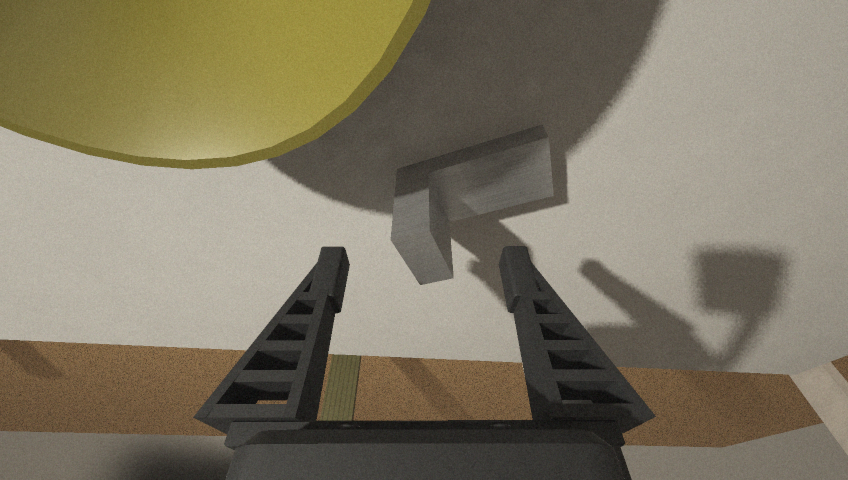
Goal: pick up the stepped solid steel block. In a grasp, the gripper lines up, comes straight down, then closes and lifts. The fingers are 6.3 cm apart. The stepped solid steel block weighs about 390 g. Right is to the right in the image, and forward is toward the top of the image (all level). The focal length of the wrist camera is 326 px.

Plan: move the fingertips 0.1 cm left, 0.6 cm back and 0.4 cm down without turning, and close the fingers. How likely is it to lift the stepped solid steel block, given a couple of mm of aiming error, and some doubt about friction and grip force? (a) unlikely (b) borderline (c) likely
b
